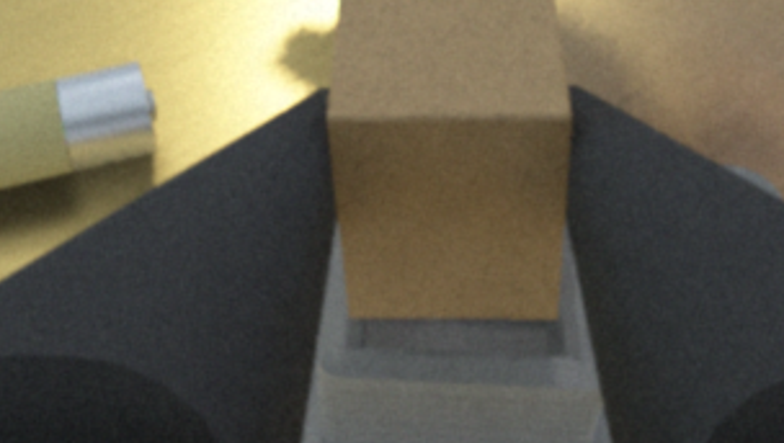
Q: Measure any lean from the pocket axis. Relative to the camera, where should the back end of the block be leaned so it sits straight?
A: Toward the camera

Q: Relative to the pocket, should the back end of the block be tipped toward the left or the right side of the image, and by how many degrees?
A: Toward the right side, 5 degrees

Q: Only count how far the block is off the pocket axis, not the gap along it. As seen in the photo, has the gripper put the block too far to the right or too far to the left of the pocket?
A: It has put it too far to the left.

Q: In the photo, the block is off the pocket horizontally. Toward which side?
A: The left side

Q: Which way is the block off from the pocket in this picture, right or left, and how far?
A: Left, 2 mm

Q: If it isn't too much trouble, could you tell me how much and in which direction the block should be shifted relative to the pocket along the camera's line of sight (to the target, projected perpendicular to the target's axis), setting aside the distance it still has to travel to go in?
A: 4 mm away from the camera

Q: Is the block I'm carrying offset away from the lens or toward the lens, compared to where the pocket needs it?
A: It's offset toward the lens.
